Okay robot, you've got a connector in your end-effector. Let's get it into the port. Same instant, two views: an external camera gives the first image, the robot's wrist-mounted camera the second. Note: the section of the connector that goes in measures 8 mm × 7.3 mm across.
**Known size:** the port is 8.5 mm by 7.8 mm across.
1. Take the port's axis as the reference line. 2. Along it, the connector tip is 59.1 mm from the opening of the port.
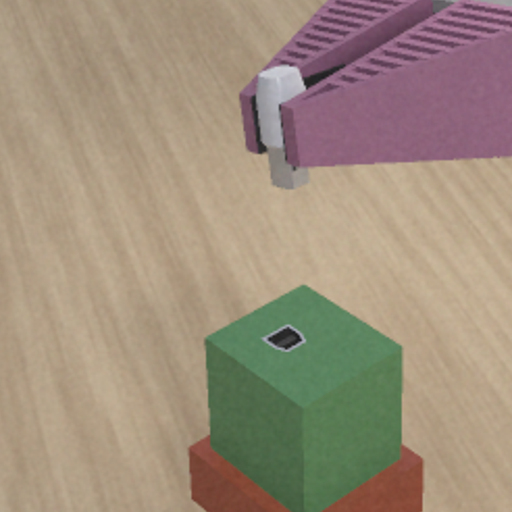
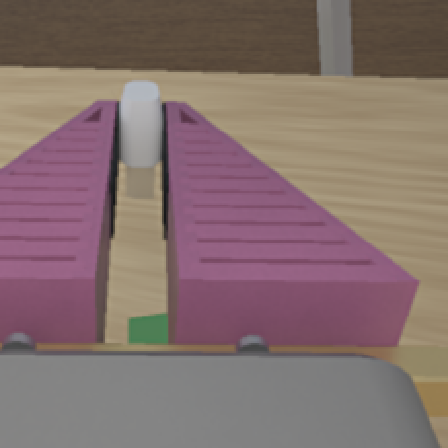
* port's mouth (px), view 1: [285, 339]
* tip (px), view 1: [292, 183]
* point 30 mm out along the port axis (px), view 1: [283, 251]
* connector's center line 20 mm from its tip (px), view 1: [283, 111]
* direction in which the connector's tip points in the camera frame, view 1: [0.12, 0.95, 0.28]
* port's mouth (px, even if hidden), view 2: [210, 350]
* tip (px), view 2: [139, 189]
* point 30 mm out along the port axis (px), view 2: [196, 278]
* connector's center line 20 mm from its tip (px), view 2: [140, 127]
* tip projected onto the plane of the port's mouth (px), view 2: [174, 340]
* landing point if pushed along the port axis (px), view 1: [296, 364]

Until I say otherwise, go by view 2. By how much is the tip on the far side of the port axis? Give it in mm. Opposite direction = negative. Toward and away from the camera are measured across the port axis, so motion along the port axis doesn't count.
6.4

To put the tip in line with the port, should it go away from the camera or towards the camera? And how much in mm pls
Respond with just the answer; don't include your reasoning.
6.4 mm towards

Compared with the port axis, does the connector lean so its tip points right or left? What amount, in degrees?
11.3° left

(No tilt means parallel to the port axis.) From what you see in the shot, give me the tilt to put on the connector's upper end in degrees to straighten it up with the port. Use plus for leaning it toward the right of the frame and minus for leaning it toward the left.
-11.3°

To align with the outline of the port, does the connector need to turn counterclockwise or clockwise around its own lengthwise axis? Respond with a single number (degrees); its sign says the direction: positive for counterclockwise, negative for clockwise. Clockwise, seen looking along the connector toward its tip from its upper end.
-0.5

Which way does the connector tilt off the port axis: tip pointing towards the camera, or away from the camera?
away
